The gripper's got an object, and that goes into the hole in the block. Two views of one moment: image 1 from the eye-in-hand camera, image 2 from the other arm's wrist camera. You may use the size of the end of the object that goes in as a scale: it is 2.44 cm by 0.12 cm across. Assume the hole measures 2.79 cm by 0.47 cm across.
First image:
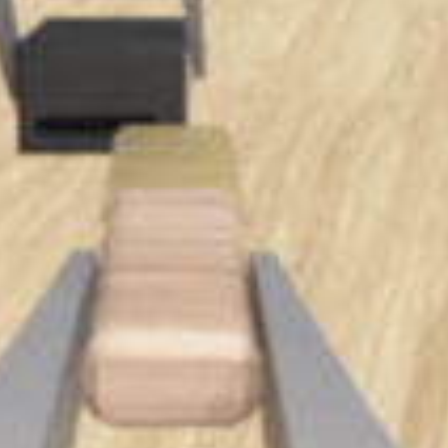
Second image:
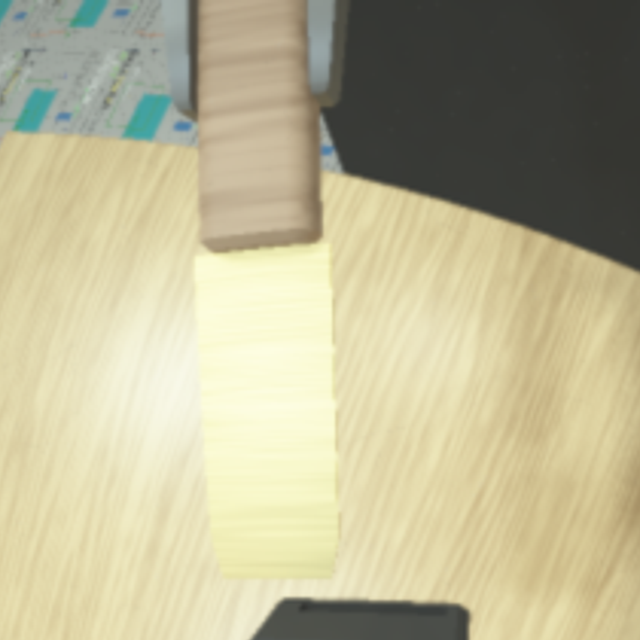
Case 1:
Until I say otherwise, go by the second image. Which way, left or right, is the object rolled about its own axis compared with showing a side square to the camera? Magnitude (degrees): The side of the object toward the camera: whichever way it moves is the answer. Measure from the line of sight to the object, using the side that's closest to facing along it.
left, 16°
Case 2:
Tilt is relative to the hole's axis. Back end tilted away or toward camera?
away
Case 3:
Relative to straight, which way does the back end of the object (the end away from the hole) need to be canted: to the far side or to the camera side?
Camera side
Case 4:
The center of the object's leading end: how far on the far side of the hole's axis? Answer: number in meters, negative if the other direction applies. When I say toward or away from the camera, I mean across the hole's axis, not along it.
0.0026
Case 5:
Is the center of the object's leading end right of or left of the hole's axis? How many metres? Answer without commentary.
left, 0.0178 m
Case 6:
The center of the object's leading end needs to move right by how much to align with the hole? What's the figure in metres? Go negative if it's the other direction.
0.0178
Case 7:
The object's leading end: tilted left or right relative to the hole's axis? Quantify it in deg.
0°
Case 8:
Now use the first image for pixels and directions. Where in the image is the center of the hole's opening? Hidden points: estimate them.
(94, 126)
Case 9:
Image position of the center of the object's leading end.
(173, 127)
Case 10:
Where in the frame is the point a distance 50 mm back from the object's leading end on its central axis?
(173, 198)
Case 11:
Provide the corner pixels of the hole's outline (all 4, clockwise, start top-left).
(33, 116), (156, 116), (156, 136), (33, 136)
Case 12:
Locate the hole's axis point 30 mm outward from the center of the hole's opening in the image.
(81, 158)
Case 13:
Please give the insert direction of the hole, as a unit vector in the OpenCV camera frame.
[0.00, -0.40, 0.92]
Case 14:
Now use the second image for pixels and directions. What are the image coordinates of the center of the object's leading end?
(276, 578)
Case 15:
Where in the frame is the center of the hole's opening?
(372, 608)
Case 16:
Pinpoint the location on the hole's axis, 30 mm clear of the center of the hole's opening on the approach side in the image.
(370, 450)
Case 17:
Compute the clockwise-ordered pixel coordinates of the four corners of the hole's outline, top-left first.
(303, 602), (447, 607), (446, 616), (297, 610)
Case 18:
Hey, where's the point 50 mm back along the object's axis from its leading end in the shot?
(263, 310)
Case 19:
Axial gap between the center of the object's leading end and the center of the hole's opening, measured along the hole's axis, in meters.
0.0059 m
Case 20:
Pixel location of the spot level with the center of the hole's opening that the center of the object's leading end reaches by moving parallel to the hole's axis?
(278, 608)
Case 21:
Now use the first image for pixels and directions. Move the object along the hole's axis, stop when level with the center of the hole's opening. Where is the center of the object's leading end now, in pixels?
(173, 121)
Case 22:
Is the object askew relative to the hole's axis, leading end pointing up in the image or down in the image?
up
